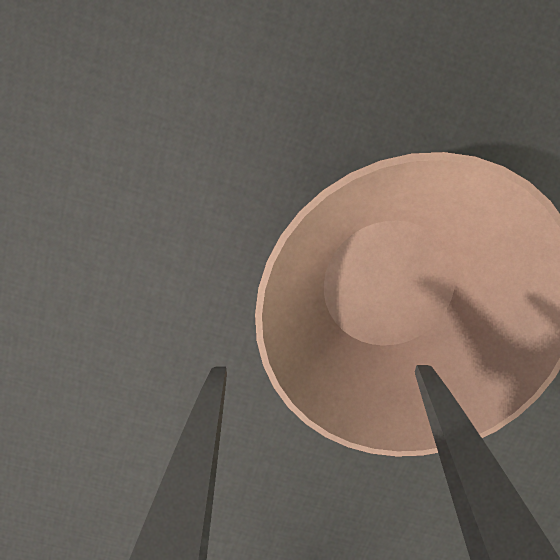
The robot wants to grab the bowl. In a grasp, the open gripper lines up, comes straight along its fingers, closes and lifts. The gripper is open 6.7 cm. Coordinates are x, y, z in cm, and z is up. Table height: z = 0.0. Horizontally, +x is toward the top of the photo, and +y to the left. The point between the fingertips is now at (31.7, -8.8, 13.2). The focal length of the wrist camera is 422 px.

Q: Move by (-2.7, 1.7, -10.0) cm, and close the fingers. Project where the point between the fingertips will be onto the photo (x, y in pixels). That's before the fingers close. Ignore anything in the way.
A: (276, 325)

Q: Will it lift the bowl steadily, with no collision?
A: No
